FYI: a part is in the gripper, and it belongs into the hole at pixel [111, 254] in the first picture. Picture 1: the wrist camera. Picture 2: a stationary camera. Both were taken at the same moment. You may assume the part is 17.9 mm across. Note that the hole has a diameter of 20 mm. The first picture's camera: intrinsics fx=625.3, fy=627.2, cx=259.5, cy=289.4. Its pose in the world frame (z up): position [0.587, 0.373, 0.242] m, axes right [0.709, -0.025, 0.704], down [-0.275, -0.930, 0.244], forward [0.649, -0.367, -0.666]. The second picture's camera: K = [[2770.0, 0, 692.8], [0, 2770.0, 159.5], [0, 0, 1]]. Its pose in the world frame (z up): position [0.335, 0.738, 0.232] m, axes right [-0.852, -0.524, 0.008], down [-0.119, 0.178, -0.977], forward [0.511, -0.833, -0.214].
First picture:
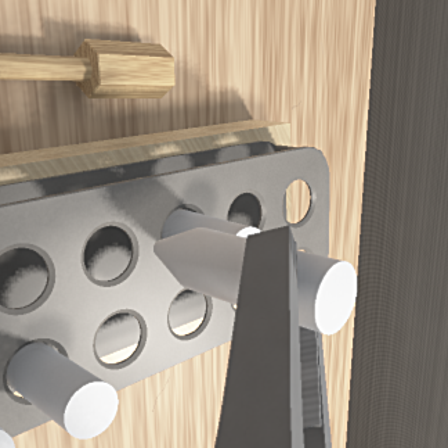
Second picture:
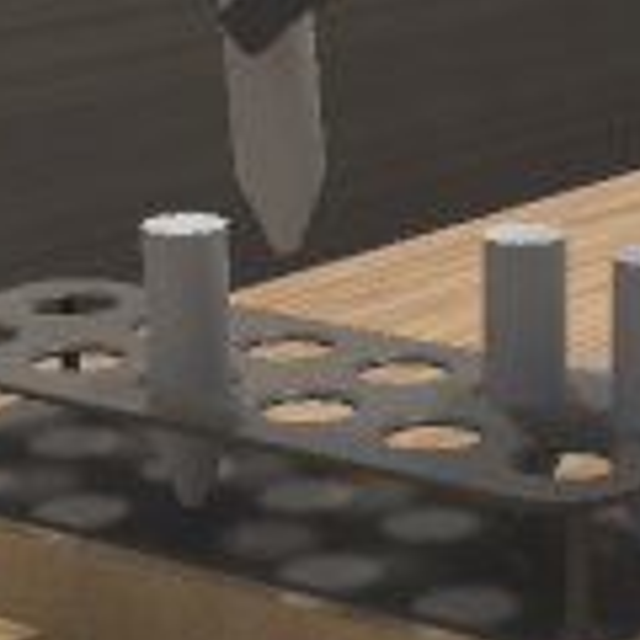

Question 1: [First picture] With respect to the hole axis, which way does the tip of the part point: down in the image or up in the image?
down

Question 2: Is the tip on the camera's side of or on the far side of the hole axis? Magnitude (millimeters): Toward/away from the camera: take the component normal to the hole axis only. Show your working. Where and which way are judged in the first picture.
The first picture: tip at [158, 247], hole at [111, 254]
The second picture: tip at [287, 250], hole at [307, 404]
Let g be the gap along the axis, d the offset away from the first picture's camera, and s the offset downward in the first picture
s ≈ -7.2 mm
In the first picture it looks 12.2 mm out along the axis: 0.57 g + 0.82 d + 0.02 s = 12.2
In the second picture it looks 31.2 mm out along the axis: 0.95 g + 0.28 d + 0.1 s = 31.2
Solving: g = 36.7 mm, d = -10.4 mm
Answer: 10.4 mm to the camera's side

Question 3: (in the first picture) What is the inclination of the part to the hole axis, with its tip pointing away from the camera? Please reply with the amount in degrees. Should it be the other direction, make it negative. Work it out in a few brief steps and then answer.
If it were straight, the part would be seen about 38° from end-on
It's seen about 43° from end-on
Its tail end leans 43 - 38 = 5° away from the camera, so its tip points towards the camera
Answer: -5

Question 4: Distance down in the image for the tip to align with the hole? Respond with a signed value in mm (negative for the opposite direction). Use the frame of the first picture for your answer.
7.2

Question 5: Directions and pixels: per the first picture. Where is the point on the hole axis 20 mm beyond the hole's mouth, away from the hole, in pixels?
[144, 267]

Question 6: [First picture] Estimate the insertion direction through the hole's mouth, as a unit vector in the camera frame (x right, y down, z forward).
[-0.70, -0.24, 0.67]

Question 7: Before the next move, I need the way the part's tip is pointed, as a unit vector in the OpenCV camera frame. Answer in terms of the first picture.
[-0.77, -0.23, 0.60]

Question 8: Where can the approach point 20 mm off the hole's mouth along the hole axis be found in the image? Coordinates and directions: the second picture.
[305, 312]

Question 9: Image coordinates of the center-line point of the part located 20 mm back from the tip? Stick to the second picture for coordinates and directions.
[278, 153]

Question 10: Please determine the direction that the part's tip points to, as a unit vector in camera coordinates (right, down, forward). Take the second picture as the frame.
[0.06, 0.99, 0.15]

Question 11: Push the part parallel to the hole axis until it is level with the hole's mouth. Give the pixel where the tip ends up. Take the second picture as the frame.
[291, 422]

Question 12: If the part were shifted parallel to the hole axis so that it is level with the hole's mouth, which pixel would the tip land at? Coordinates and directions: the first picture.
[94, 226]

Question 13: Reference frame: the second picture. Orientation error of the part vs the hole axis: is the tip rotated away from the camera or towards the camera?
towards

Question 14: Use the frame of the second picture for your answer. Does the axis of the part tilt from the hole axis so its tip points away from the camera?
no
